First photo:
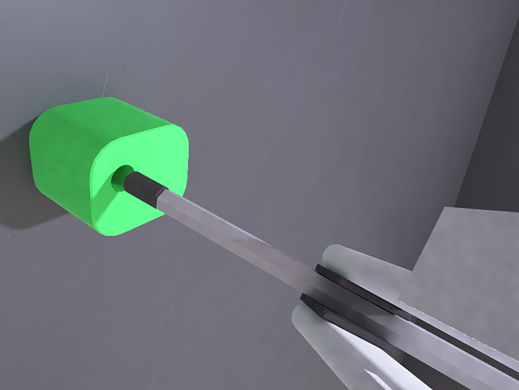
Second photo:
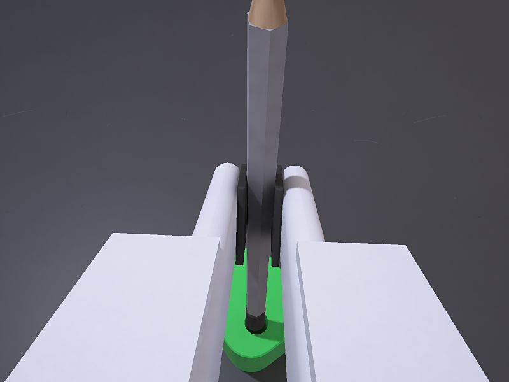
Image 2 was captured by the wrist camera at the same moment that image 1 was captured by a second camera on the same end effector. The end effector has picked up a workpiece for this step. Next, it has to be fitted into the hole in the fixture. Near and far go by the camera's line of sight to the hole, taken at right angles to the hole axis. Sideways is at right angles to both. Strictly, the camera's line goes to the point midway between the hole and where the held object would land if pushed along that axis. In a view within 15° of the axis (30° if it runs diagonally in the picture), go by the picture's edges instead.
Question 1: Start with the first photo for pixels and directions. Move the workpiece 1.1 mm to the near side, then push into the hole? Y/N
No. That move goes the wrong way. Swing the workpiece's tail end 8 deg to the near side, pivoting on its leading end. Move the workpiece 1.1 mm to the far side. Then push it straight in.
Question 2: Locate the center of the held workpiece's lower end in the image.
(130, 180)
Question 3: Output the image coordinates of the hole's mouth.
(123, 178)
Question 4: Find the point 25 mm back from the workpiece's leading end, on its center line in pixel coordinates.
(192, 215)
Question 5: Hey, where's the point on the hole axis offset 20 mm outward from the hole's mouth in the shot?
(166, 203)
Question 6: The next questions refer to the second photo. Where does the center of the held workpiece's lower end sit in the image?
(254, 322)
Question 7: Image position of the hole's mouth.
(256, 322)
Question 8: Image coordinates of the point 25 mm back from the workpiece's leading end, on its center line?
(256, 293)
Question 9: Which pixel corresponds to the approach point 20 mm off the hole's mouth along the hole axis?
(257, 308)
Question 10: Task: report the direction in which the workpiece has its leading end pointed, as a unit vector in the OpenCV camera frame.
[-0.01, 0.62, 0.79]
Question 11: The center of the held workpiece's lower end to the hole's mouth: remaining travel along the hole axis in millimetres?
4.0 mm
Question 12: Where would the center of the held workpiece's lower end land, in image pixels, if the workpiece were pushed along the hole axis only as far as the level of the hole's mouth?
(254, 325)
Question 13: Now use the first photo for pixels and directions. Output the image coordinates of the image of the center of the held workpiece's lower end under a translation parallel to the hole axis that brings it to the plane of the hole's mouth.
(121, 175)
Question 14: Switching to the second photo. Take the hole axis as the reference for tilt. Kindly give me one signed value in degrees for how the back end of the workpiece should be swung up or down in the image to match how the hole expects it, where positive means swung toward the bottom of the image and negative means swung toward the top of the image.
+8°
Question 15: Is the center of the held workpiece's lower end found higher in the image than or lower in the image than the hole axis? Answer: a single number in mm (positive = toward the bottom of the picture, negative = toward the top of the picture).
1.1
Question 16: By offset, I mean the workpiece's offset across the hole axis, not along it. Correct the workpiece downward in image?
No
